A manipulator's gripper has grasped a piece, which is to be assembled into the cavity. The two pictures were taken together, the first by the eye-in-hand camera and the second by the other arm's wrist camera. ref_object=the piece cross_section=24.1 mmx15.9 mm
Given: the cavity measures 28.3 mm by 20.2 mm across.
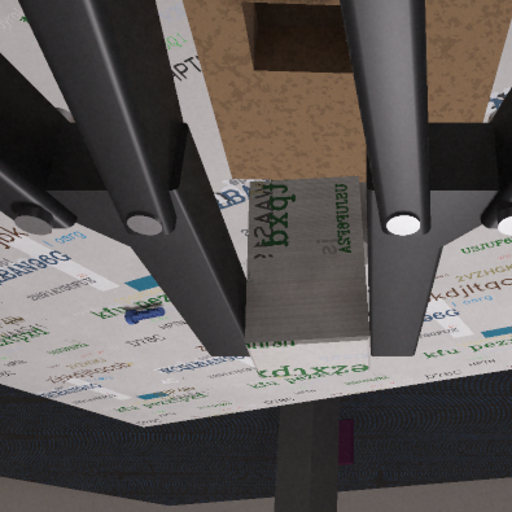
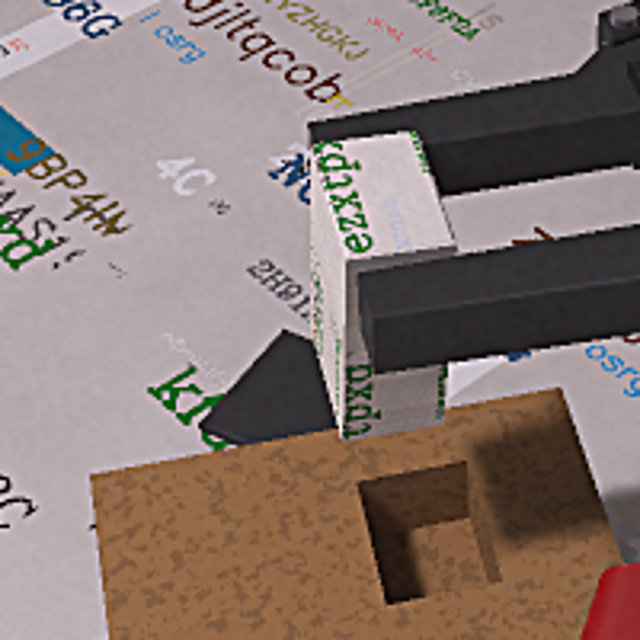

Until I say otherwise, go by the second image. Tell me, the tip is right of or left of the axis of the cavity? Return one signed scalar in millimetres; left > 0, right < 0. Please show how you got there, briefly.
Tip at x=375, y=378, cavity at x=427, y=530
Gap along the axis ≈ 42.1 mm
Pushed straight in, it lands at x=391, y=546
Its miss has a component of 37.7 px left
Scale that way ≈ 5.78 px/mm
Offset = 37.7 / 5.78 = 6.5 mm
=> 6.5

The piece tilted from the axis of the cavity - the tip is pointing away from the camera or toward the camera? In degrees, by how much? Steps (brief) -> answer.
If it were straight, the piece would be seen about 44° from end-on
It's seen about 41° from end-on
Its rear end leans 44 - 41 = 3° toward the camera, so its tip points away from the camera
=> 3 deg away

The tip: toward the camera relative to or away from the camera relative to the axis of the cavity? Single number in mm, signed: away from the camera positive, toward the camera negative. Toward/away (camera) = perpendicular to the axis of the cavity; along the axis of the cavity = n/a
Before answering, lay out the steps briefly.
The second image: tip at x=375, y=378, cavity at x=427, y=530
The first image: tip at x=307, y=200, cavity at x=305, y=40
Let g be the gap along the axis, d the offset away from the second image's camera, and s the offset to the right in the second image
s ≈ -6.5 mm
In the second image it looks 24.6 mm out along the axis: 0.63 g + 0.77 d + 0.01 s = 24.6
In the first image it looks 2.6 mm across the axis (right is positive): -1.0 d + 0.02 s = 2.6
Solving: g = 42.5 mm, d = -2.7 mm
=> -2.7

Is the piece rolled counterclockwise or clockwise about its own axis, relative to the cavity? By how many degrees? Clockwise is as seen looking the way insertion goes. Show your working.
Across its tip, its midline runs from x=330, y=385 to x=421, y=370
Matched to the cavity, that would run from x=329, y=384 to x=421, y=372
So it's rolled about 2° counterclockwise
=> 2 deg counterclockwise
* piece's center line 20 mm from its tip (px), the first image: x=309, y=273
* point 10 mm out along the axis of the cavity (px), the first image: x=304, y=71
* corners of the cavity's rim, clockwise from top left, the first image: x=241, y=2, x=364, y=6, x=362, y=73, x=253, y=70
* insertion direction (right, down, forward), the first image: [0.00, -0.93, 0.37]
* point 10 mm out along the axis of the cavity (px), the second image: x=425, y=493
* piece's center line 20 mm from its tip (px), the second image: x=379, y=291
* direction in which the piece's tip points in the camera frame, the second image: [-0.10, 0.68, 0.73]
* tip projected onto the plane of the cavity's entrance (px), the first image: x=314, y=62
